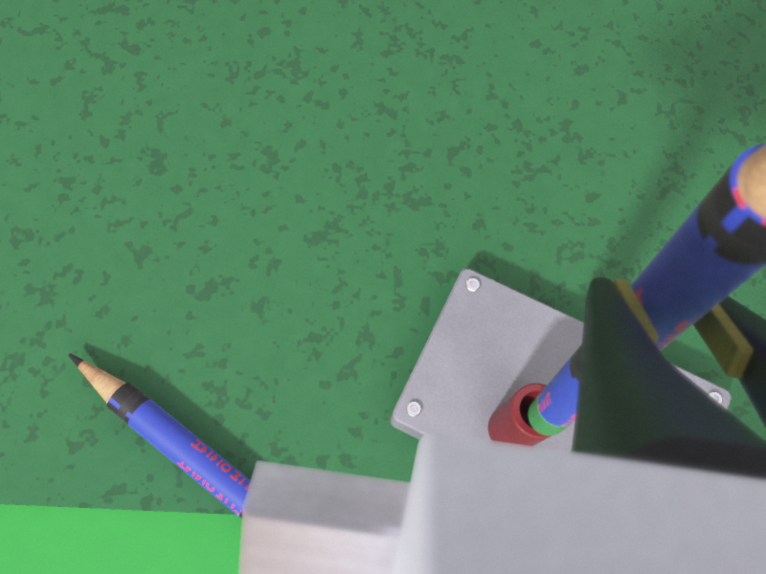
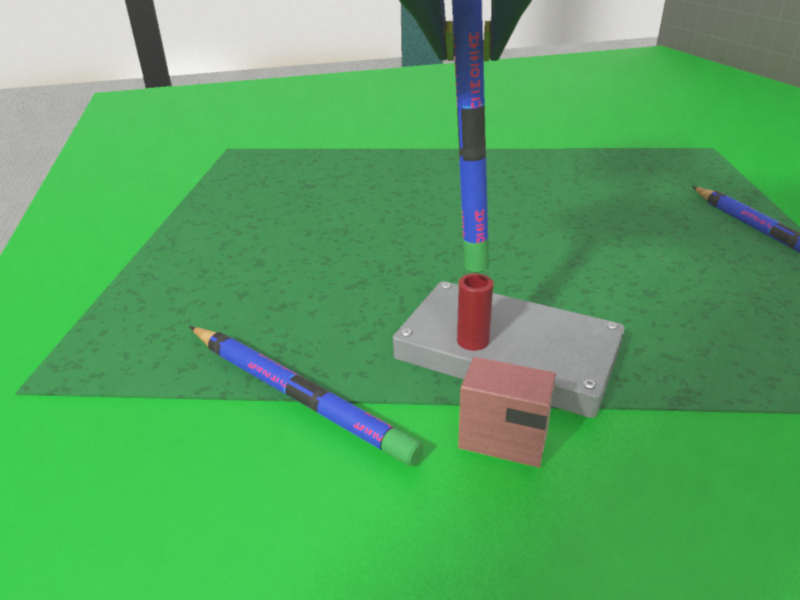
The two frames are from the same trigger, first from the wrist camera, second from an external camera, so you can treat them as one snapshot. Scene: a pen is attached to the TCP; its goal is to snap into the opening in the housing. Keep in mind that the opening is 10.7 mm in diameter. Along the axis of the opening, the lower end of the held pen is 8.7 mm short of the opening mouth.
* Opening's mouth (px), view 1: [538, 410]
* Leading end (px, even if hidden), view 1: [547, 416]
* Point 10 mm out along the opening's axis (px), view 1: [549, 403]
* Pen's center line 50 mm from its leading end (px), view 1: [597, 366]
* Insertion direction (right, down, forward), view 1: [-0.06, 0.34, 0.94]
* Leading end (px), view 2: [476, 268]
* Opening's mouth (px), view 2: [476, 281]
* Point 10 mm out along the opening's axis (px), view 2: [477, 261]
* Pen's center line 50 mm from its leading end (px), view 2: [472, 153]
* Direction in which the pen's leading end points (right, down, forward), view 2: [0.10, 0.85, 0.52]
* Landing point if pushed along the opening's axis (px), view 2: [475, 285]
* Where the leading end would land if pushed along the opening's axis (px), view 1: [538, 422]

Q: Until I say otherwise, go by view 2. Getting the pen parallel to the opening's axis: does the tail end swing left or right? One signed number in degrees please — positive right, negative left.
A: 4

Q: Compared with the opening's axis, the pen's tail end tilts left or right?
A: Left

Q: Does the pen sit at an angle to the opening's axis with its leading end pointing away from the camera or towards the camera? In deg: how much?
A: Towards, 1 degree

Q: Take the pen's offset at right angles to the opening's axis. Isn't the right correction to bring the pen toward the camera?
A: No

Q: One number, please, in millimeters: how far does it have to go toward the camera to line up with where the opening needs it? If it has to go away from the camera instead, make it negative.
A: -3.3 mm
